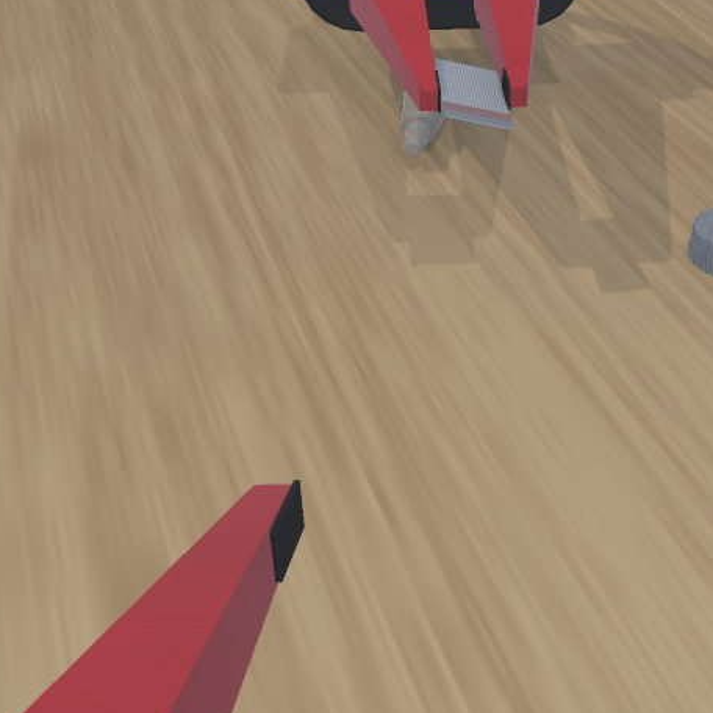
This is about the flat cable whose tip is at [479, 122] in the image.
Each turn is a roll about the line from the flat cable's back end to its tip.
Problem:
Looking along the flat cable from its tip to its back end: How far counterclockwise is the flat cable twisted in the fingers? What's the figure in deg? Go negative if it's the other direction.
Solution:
-15.4

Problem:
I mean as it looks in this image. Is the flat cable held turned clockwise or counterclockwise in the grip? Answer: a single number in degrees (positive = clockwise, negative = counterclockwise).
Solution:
15.4

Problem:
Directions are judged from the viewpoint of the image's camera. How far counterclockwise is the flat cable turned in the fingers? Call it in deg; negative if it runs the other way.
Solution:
-15.4
